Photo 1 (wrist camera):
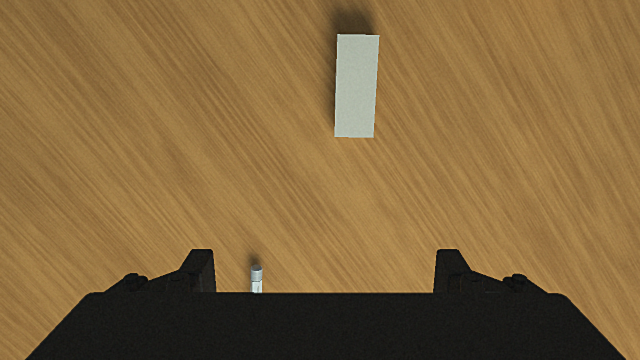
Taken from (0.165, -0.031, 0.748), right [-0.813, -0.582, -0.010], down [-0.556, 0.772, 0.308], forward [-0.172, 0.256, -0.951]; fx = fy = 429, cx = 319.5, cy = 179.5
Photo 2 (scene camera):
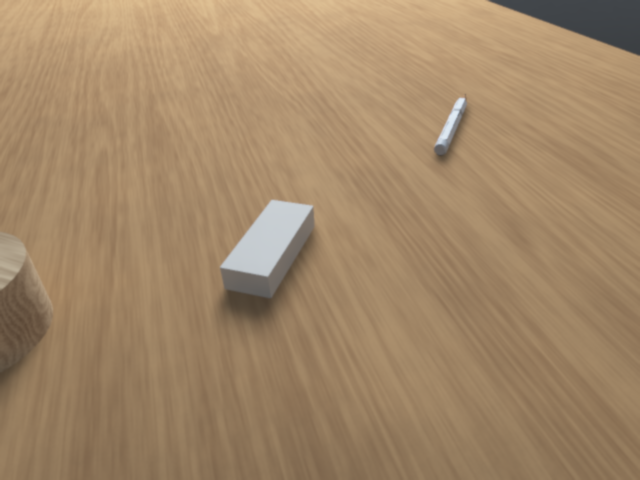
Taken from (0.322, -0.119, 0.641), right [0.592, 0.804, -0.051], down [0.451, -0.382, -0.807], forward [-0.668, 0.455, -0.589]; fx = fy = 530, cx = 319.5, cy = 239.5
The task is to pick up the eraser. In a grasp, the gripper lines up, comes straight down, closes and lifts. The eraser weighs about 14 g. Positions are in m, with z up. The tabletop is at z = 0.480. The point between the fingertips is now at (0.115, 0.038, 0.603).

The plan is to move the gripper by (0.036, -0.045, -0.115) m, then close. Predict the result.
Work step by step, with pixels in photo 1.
Open fingertips: (249, 89) and (390, 89)
Their height above the table: 0.008 m
Way in: clear.
The fingers overlap it by 0.005 m from their tips.
Width at the pads: 0.023 m
Once gripped, the pads press on it head-on.
Weight: about 14 g
Center of mass: (355, 86), 0.001 m horizontally from the middle of where it's gripped
The pads can hold that.
Answer: It's held firmly, and lifts cleanly.
